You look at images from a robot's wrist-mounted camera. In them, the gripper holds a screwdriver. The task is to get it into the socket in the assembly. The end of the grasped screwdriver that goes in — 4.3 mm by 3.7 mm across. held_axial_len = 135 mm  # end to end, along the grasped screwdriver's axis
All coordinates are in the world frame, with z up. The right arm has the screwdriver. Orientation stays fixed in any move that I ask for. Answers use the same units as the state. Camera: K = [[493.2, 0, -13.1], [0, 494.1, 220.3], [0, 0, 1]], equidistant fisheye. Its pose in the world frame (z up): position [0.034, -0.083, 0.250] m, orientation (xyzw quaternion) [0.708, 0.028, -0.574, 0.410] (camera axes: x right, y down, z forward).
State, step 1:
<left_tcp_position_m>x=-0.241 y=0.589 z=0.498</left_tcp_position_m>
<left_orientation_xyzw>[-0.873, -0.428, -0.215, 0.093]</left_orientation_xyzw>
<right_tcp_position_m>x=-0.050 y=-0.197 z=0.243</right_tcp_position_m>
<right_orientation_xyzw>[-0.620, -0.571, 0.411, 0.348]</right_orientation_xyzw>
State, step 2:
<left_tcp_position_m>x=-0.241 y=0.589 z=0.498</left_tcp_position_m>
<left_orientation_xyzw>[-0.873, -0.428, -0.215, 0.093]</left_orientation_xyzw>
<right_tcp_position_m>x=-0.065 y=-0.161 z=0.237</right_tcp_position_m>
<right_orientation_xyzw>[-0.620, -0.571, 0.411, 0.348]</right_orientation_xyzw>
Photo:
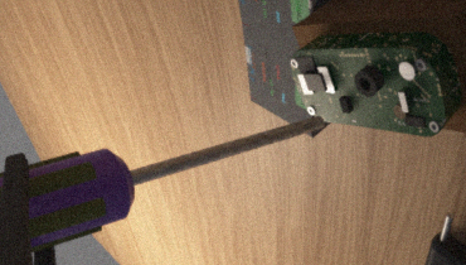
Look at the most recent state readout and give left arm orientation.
[-0.873, -0.428, -0.215, 0.093]
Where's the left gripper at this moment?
x=-0.241 y=0.589 z=0.498
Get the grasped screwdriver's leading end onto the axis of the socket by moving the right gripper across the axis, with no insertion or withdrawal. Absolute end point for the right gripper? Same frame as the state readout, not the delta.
x=-0.065 y=-0.161 z=0.237
